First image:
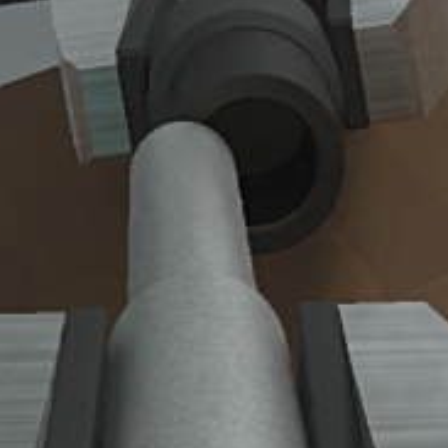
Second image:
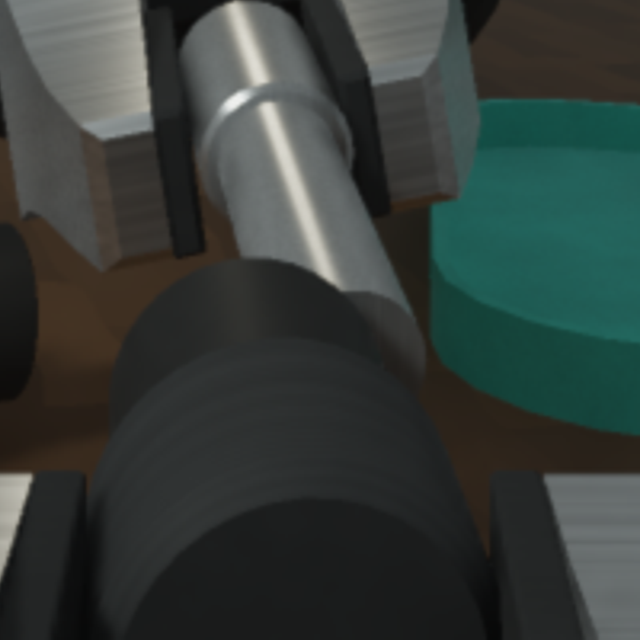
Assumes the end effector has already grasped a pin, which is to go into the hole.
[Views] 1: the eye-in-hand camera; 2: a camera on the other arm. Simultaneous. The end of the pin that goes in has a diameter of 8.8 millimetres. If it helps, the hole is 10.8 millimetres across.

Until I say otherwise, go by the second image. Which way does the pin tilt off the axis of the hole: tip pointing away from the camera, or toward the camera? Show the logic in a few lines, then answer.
Tip at (351, 366)
30 mm back along its center line: (275, 152)
If it were straight, that would be at (287, 163)
The difference has a component of 14.2 px toward the camera
At about 13.42 px/mm, that's 14.2 / 13.42 = 1.1 mm
Its back end leans asin(1.1 / 30) = 2° that way, so its tip points away from the camera
Answer: away
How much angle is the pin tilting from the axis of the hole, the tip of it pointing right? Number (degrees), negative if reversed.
1
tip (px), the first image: (182, 174)
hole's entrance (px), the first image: (254, 164)
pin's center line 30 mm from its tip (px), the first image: (197, 372)
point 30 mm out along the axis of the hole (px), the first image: (283, 373)
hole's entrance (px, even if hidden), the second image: (247, 395)
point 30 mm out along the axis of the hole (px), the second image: (206, 183)
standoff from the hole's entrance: 1.0 mm
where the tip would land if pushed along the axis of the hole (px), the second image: (353, 375)
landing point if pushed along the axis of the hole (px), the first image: (182, 169)
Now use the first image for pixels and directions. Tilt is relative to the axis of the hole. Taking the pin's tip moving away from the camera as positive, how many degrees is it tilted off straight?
2°
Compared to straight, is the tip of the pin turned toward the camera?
No
